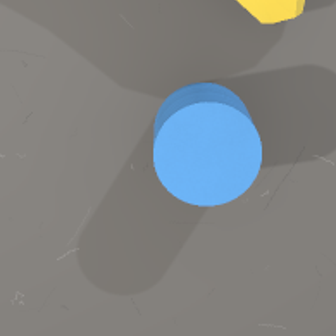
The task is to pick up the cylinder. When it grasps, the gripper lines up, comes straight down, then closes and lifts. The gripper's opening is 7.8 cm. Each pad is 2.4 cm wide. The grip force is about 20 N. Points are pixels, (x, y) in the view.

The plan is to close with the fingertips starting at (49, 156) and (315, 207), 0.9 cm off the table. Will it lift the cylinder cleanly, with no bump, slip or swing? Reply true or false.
true
